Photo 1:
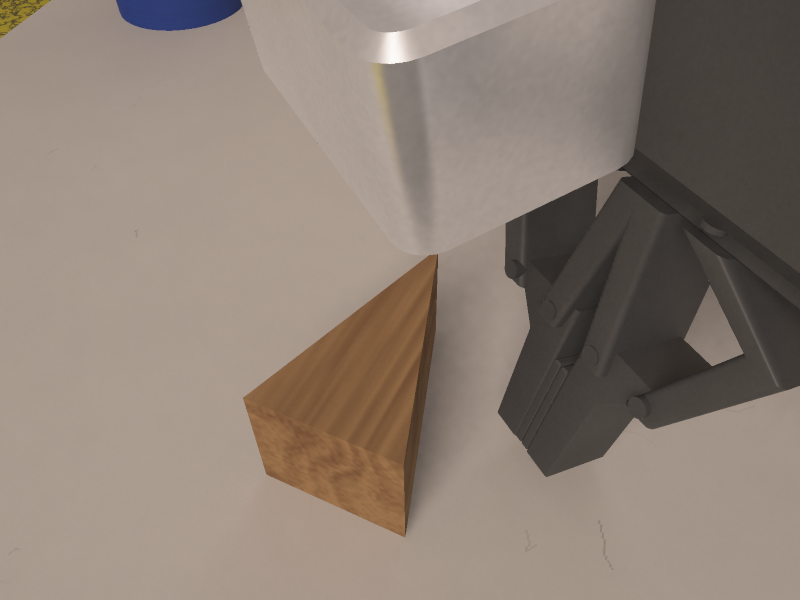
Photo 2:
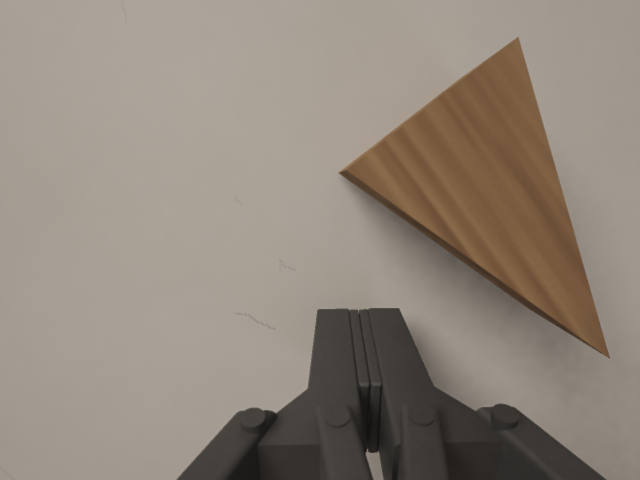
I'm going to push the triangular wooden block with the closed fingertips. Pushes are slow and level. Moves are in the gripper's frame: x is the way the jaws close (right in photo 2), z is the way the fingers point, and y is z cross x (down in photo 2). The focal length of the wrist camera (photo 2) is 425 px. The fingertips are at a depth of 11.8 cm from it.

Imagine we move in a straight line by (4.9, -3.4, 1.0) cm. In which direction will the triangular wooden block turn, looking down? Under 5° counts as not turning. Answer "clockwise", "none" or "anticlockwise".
anticlockwise
